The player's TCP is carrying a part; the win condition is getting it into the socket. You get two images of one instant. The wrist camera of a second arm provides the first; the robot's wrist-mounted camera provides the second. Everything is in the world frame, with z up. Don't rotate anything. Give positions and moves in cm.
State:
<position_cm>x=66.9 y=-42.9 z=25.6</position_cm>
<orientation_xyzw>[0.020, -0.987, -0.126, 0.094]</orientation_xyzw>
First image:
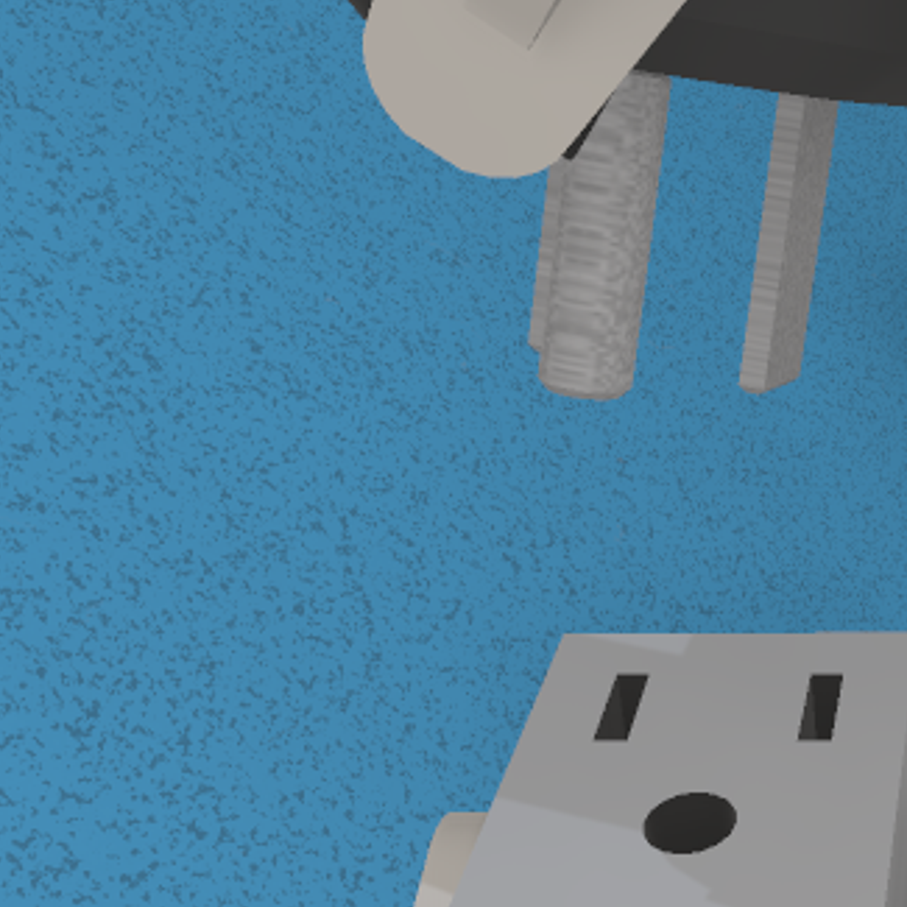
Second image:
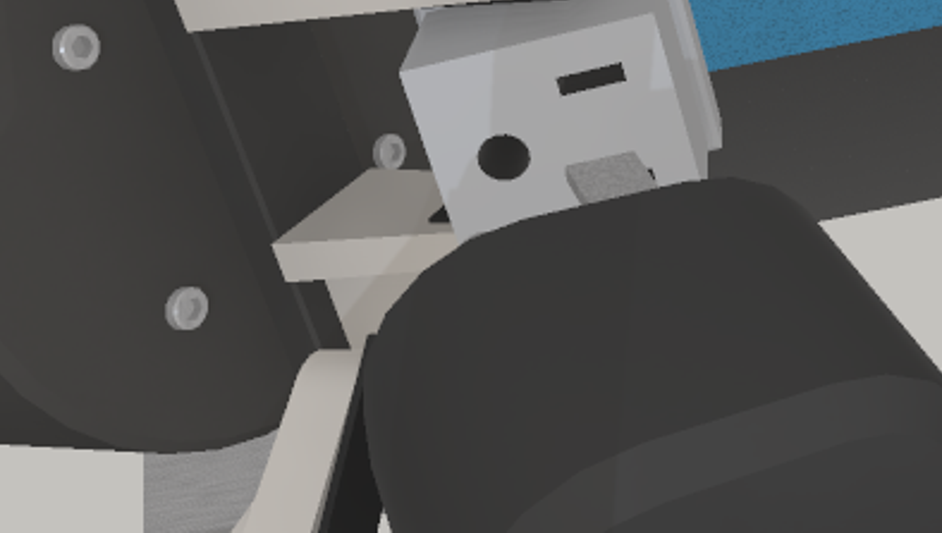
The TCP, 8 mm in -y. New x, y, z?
x=66.9 y=-43.7 z=25.6

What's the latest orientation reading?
[0.020, -0.987, -0.126, 0.094]
